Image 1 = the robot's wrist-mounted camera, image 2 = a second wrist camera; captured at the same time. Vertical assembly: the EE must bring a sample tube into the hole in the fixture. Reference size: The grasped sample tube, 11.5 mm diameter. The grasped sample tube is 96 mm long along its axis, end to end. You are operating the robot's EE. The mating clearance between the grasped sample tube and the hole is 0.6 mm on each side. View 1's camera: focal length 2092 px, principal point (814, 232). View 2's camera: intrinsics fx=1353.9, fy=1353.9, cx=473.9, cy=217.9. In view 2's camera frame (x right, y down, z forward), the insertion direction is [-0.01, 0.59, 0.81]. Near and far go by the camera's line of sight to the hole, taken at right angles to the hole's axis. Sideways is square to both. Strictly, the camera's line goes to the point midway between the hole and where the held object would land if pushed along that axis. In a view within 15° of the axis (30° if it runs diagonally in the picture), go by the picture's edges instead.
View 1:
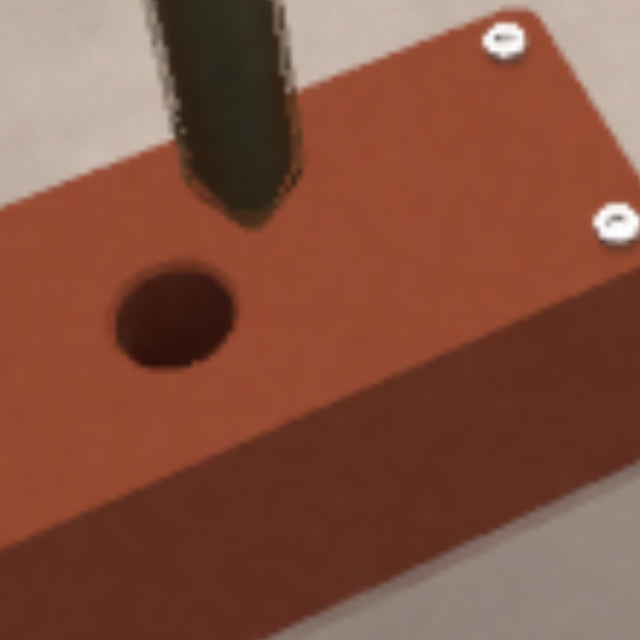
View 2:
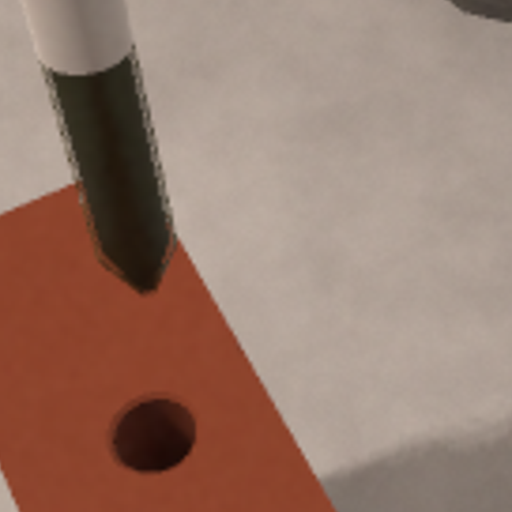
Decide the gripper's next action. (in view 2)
Tilt the sample tube's tail end 3 degrees left and 4 degrees towards the camera, pivoting on its leading end. Move the sample tube 6.4 mm left and 11.2 mm towards the camera. Then push it straight in.
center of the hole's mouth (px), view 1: (173, 315)
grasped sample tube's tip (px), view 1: (254, 218)
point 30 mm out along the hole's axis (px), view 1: (104, 151)
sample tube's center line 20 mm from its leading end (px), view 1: (232, 100)
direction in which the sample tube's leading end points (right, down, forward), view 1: [-0.12, 0.54, 0.83]
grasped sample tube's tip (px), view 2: (147, 289)
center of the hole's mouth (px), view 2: (154, 432)
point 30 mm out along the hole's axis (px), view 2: (114, 331)
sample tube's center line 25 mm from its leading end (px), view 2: (118, 173)
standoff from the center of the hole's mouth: 21.0 mm
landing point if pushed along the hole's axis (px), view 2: (172, 360)
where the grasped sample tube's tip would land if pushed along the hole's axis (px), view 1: (290, 328)
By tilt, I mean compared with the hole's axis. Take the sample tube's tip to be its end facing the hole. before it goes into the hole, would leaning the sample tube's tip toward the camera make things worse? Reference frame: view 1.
no
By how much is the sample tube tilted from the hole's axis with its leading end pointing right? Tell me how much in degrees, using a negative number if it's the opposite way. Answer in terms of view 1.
-4
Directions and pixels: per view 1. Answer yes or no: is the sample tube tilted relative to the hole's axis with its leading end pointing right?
no
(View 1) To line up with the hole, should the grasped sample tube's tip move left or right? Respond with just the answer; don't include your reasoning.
left
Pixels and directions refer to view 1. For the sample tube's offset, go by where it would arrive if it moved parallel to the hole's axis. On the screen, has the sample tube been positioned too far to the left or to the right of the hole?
It has been positioned too far to the right.
